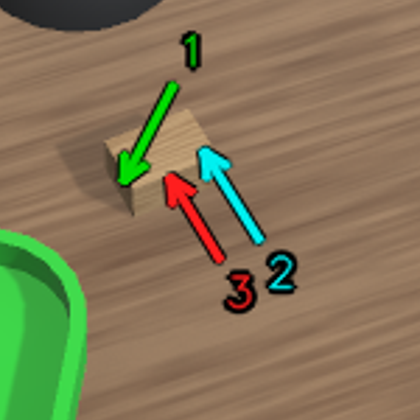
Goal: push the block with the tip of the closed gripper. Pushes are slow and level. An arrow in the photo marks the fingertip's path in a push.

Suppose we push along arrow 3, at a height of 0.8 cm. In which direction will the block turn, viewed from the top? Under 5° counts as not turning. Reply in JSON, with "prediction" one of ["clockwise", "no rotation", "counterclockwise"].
{"prediction": "no rotation"}
